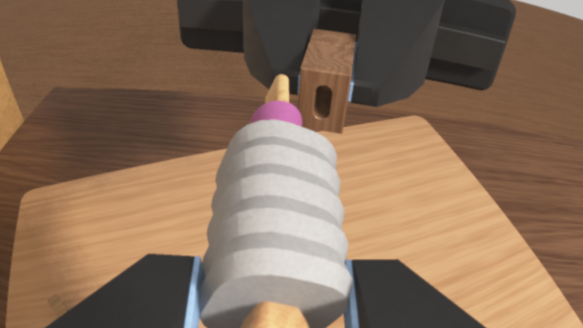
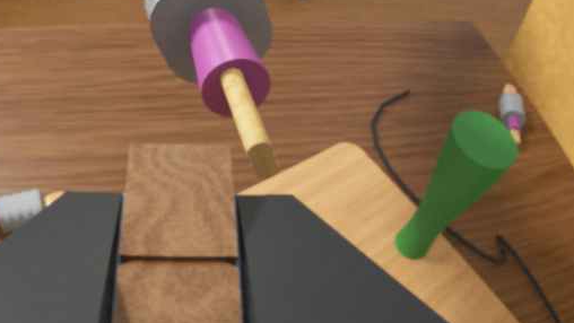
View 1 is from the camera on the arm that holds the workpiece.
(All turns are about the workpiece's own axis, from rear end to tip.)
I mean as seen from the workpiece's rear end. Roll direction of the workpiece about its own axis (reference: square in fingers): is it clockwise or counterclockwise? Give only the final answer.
Clockwise

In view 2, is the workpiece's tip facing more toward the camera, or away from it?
Toward

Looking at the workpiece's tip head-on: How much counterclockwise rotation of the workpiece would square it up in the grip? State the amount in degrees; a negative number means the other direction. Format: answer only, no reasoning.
-21.7

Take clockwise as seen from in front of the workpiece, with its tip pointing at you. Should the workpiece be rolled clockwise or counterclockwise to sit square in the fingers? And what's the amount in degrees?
Clockwise, 21.7 deg

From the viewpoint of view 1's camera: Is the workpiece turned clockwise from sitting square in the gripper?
Yes
